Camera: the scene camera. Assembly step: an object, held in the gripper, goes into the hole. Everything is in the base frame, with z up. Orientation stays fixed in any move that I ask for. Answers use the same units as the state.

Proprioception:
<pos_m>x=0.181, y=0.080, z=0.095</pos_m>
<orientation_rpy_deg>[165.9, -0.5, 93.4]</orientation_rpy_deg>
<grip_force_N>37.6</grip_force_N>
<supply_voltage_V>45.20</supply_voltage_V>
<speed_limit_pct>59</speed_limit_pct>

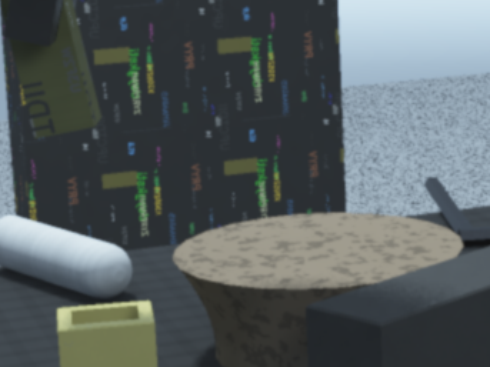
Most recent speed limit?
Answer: 59%
